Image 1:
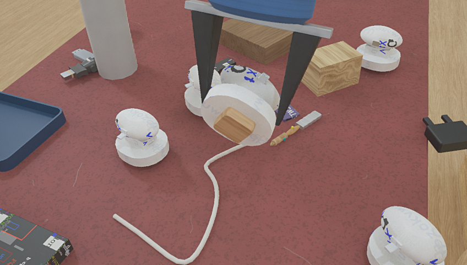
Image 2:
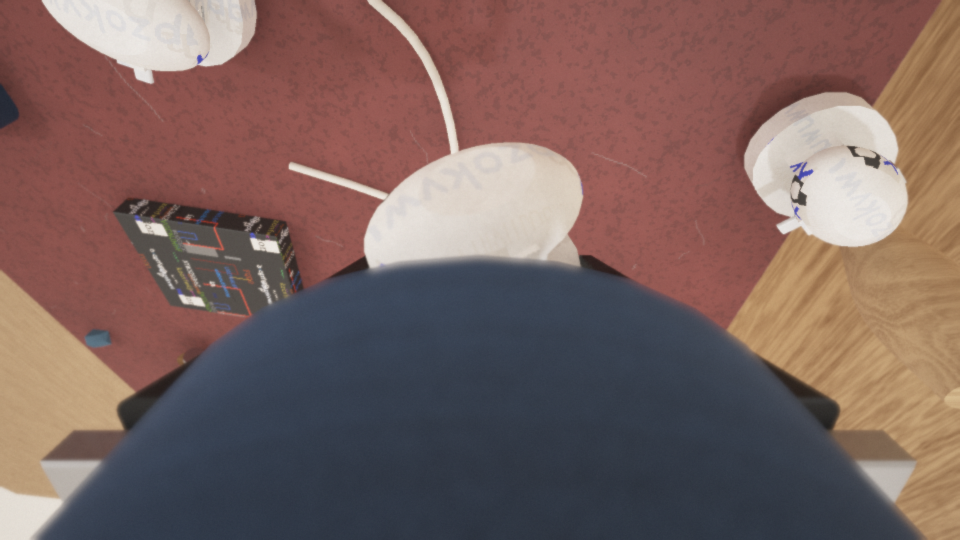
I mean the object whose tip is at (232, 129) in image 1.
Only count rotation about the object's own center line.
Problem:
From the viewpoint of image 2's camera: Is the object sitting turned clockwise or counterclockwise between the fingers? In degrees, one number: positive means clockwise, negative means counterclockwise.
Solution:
-31
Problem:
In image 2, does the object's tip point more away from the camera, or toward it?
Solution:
away
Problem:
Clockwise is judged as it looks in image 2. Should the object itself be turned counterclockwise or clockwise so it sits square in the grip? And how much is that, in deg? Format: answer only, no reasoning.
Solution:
31° clockwise
